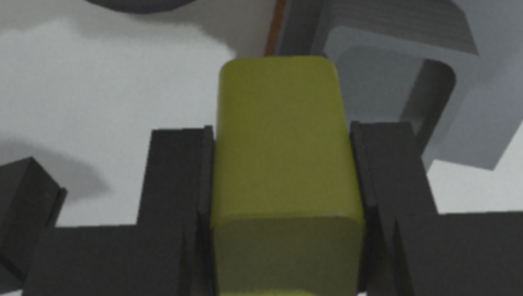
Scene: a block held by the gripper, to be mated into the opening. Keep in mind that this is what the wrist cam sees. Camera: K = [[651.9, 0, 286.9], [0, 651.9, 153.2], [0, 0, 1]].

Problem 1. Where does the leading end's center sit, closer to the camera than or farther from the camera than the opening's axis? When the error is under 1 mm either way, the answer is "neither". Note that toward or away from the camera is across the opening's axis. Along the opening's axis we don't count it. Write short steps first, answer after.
Leading end at (278, 115), opening at (380, 114)
Gap along the axis ≈ 2.2 mm
Pushed straight in, it lands at (278, 108)
Its miss has a component of 7.7 px closer to the camera
Scale that way ≈ 3.8 px/mm
Offset = 7.7 / 3.8 = 2.0 mm
Answer: closer
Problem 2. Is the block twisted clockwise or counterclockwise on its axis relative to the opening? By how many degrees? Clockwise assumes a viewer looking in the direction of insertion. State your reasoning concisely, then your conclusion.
Across its leading end, its midline runs from (224, 116) to (331, 113)
Matched to the opening, that would run from (225, 107) to (329, 122)
So it's rolled about 12° counterclockwise
Answer: counterclockwise, 12°
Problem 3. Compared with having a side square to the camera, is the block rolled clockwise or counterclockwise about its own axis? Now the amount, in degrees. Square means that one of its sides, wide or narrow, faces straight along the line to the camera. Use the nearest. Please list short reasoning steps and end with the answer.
Across its leading end, its midline runs from (224, 116) to (331, 113)
Square to the camera, that would run from (224, 118) to (331, 112)
So it's rolled about 2° clockwise
Answer: clockwise, 2°
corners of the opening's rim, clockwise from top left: (342, 40), (464, 66), (411, 177), (305, 156)
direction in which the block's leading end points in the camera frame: [-0.05, -0.66, 0.75]
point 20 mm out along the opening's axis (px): (387, 180)
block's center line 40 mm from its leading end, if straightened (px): (266, 267)
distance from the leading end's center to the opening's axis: 21.3 mm
